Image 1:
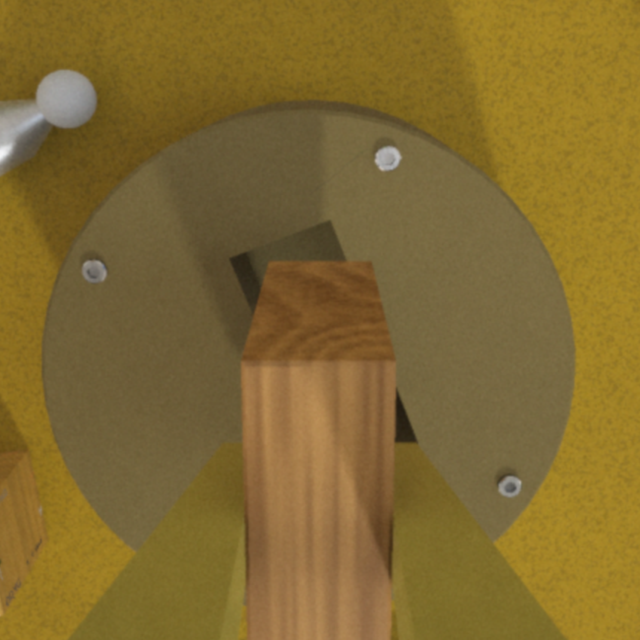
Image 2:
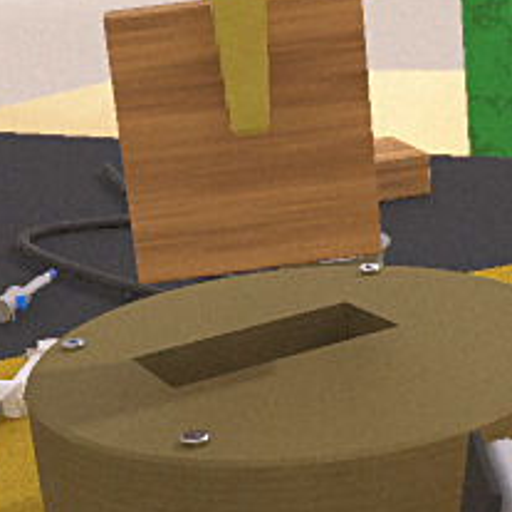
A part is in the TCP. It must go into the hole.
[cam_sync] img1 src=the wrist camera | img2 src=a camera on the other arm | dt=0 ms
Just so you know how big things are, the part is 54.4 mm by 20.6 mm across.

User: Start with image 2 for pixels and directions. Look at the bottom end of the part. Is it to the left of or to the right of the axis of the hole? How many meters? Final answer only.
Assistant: 0.000 m
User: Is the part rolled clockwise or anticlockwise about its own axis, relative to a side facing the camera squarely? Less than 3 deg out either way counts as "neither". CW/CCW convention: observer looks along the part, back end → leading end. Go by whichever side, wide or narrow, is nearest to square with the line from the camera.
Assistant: Anticlockwise
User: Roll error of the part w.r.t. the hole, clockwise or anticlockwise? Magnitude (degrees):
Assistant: 21 deg clockwise
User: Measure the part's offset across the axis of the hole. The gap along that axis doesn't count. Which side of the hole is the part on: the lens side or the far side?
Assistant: the lens side
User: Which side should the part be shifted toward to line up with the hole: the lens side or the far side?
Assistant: the far side
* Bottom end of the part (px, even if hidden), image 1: (320, 387)
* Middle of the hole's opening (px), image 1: (326, 353)
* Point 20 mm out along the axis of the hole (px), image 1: (326, 386)
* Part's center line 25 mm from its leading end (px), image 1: (319, 441)
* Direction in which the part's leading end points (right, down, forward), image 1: [0.00, -0.21, 0.98]
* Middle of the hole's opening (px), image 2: (266, 341)
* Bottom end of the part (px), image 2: (256, 258)
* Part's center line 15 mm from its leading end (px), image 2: (249, 194)
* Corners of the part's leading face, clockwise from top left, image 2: (140, 262), (363, 233), (379, 253), (142, 285)
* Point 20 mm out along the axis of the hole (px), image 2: (257, 259)
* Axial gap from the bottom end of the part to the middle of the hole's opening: 0.021 m
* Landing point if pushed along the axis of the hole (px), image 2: (265, 343)
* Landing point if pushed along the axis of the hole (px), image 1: (320, 352)
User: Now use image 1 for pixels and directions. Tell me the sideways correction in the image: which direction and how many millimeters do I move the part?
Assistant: Right, 1 mm
